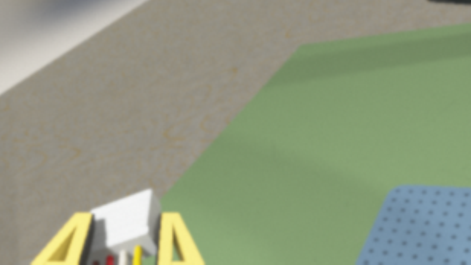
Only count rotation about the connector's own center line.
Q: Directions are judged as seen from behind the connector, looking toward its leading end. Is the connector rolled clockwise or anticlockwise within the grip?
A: anticlockwise
